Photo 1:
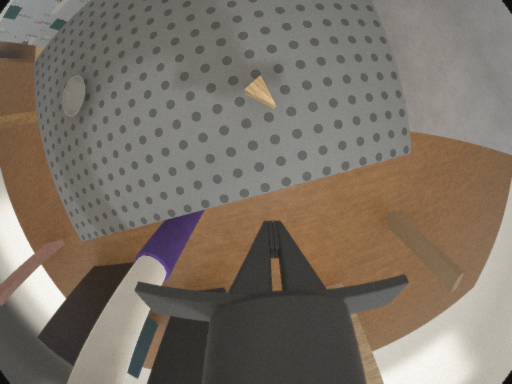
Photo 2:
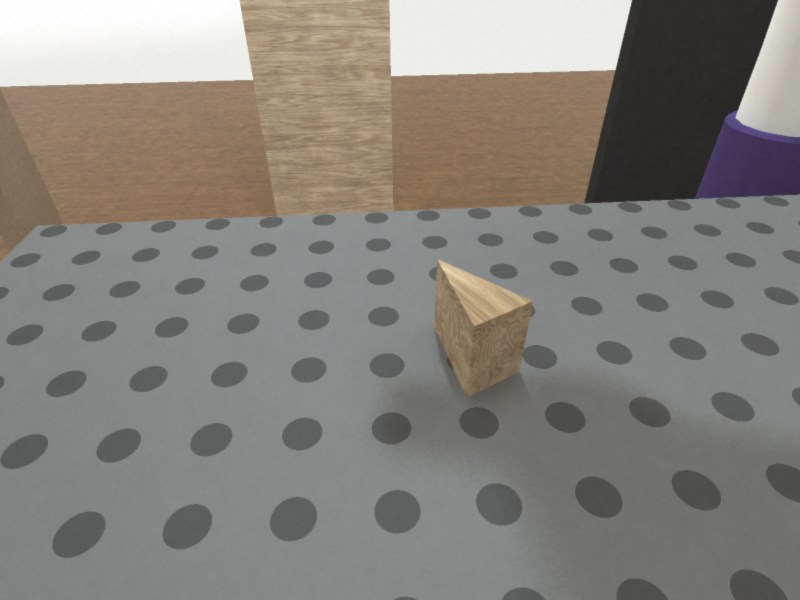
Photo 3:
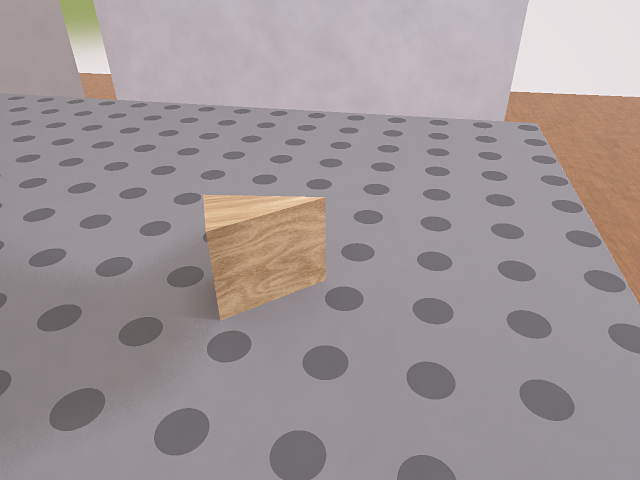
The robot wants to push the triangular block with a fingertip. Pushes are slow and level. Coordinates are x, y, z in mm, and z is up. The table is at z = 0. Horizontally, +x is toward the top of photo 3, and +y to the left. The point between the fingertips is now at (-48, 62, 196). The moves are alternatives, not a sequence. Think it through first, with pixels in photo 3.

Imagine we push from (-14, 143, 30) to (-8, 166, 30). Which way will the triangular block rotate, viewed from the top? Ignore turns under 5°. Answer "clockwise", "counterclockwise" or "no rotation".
Center of mass: (250, 251)
Path: (292, 252) to (231, 243)
Looking along the push, its line passes 11 mm left of the center of mass.
Pushing on the left turns it clockwise.
Answer: clockwise

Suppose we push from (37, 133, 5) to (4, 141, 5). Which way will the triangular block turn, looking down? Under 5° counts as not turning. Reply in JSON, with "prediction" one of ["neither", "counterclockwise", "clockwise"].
Center of mass: (250, 251)
Path: (319, 238) to (302, 278)
Looking along the push, its line passes 19 mm left of the center of mass.
Pushing on the left turns it clockwise.
Answer: {"prediction": "clockwise"}
